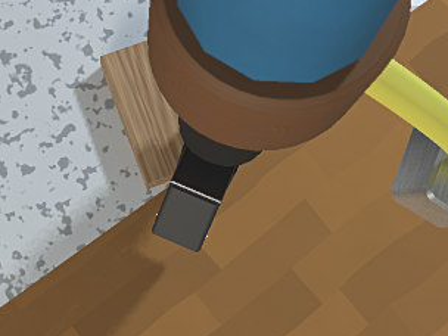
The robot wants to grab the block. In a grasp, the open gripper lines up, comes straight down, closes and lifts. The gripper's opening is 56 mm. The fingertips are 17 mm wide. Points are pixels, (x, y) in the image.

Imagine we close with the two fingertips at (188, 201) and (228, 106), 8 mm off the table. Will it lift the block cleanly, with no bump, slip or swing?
No.
